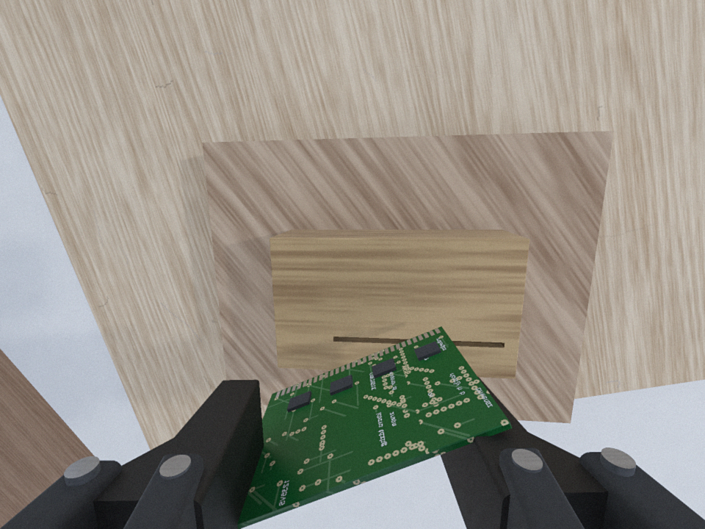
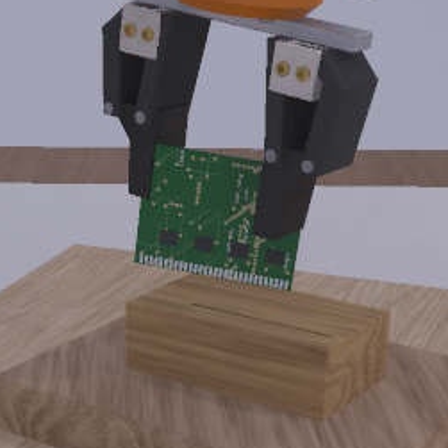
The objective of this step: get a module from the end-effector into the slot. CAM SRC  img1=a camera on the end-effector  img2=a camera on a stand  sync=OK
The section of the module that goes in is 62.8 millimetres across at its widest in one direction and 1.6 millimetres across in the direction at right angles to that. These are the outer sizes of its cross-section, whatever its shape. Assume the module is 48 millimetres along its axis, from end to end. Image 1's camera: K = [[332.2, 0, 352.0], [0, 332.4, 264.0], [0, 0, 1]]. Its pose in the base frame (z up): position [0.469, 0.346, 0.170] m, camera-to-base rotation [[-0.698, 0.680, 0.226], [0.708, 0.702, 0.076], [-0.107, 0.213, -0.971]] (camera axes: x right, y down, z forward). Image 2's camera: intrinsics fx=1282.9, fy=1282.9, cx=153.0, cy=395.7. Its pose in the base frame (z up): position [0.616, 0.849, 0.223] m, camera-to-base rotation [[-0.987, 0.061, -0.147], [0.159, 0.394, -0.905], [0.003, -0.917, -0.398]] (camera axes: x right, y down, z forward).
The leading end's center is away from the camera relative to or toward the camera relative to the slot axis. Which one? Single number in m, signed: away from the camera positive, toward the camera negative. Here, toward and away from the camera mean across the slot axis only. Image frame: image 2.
0.010

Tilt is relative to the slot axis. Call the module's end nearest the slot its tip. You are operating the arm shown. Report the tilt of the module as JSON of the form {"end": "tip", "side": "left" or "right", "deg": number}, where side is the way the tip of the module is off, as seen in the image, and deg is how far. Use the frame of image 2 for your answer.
{"end": "tip", "side": "left", "deg": 6}

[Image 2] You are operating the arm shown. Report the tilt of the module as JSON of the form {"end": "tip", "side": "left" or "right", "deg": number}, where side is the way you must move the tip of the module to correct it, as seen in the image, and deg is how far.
{"end": "tip", "side": "right", "deg": 6}

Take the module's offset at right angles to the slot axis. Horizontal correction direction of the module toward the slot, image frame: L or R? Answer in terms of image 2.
R

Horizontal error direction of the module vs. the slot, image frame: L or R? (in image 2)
L

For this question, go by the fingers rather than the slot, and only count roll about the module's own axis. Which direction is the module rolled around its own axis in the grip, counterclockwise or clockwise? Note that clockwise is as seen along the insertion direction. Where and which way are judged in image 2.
Counterclockwise

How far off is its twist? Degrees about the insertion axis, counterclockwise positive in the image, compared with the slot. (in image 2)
+23

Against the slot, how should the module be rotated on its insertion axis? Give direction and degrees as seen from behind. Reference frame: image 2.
Clockwise 23°
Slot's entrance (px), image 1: [416, 342]
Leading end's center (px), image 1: [356, 362]
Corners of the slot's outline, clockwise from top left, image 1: [335, 336], [502, 342], [502, 347], [335, 341]
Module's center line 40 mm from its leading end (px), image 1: [360, 449]
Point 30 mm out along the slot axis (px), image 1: [425, 387]
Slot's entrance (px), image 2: [259, 319]
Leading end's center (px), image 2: [211, 275]
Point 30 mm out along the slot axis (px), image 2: [262, 245]
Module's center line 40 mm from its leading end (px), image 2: [225, 177]
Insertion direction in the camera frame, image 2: [0.00, 0.92, 0.40]
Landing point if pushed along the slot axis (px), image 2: [211, 309]
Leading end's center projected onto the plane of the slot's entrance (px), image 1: [359, 343]
